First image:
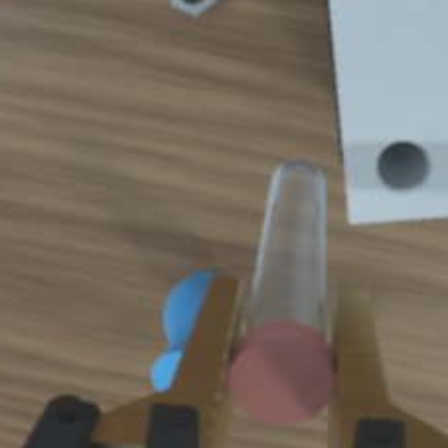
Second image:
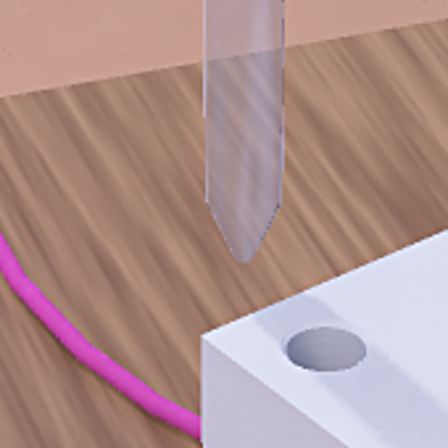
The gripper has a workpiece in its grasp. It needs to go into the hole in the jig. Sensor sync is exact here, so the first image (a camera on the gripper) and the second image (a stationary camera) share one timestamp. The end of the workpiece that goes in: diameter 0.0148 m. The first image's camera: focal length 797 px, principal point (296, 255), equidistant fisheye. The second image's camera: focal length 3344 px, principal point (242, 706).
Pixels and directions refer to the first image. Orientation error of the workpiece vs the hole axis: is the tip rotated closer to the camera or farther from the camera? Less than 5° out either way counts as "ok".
ok

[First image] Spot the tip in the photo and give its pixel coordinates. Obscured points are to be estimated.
(299, 169)

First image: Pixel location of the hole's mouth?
(403, 167)

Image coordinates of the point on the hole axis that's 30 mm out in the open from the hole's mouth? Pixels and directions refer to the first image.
(413, 207)

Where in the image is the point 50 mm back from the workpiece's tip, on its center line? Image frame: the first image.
(293, 243)

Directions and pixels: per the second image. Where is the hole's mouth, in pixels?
(326, 345)

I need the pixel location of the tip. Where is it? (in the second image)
(243, 257)

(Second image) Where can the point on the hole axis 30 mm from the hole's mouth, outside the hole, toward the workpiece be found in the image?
(328, 209)

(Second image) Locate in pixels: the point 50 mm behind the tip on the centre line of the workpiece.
(244, 28)

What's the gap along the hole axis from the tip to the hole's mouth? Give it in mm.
3.1 mm

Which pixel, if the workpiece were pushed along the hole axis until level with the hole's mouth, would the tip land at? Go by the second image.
(243, 271)

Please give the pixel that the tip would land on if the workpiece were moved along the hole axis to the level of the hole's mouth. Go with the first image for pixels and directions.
(299, 165)

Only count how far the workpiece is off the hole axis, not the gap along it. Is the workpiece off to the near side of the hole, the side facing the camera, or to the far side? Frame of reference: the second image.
far
